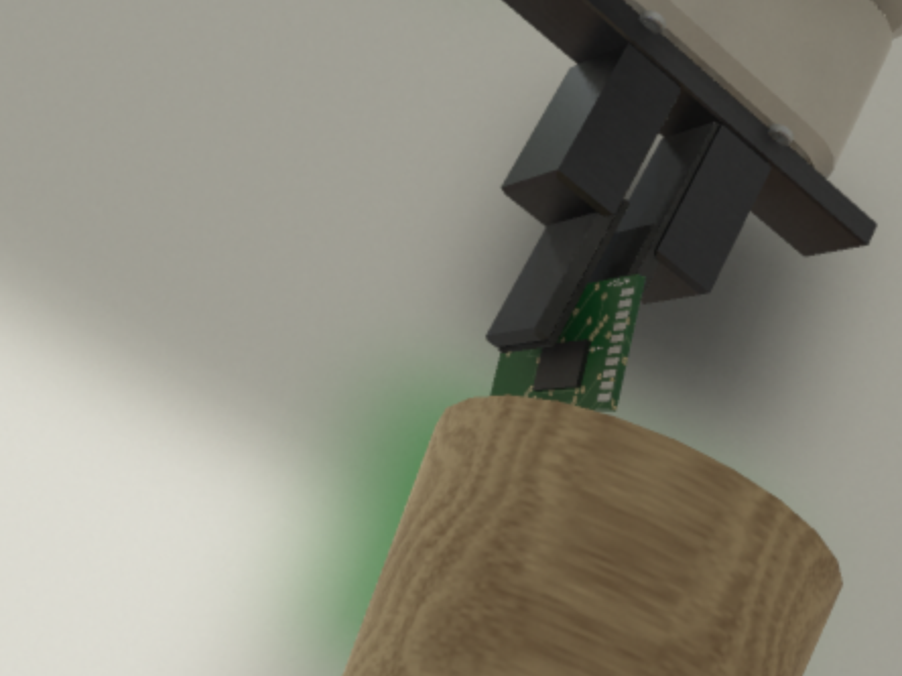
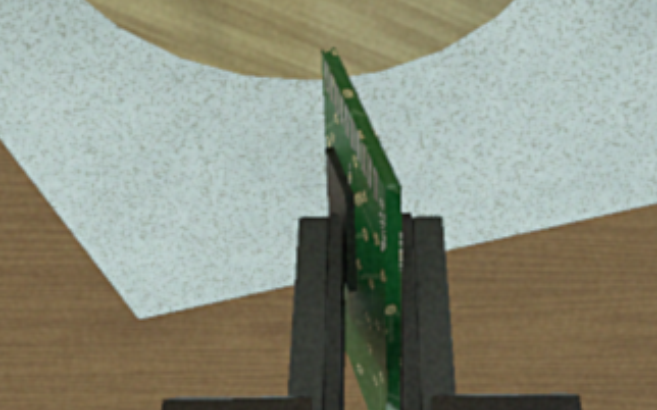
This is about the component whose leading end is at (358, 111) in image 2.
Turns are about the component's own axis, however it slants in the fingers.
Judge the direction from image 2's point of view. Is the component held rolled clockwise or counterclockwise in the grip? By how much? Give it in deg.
Counterclockwise, 16°

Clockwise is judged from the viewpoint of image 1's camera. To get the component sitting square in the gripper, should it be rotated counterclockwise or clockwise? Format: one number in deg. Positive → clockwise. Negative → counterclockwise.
16
